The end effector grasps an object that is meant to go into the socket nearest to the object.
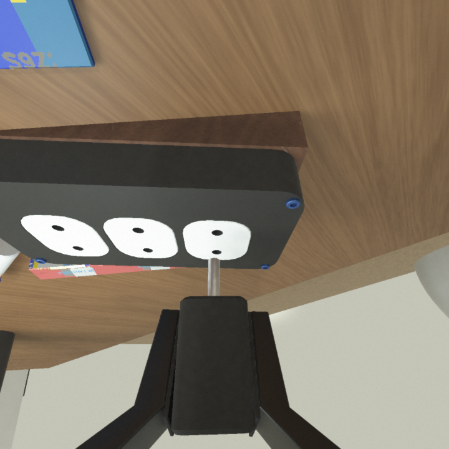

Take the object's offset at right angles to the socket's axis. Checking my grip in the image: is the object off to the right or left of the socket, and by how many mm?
Left, 0.9 mm

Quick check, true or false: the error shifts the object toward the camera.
True

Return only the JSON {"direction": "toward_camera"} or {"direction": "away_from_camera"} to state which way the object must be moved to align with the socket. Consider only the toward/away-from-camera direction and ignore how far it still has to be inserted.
{"direction": "away_from_camera"}

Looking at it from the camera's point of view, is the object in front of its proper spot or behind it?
front

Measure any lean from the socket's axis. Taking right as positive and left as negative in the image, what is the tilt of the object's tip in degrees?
-2°

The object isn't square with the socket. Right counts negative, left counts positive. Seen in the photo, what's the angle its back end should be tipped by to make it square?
2°

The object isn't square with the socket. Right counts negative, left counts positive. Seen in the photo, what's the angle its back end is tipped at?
-2°
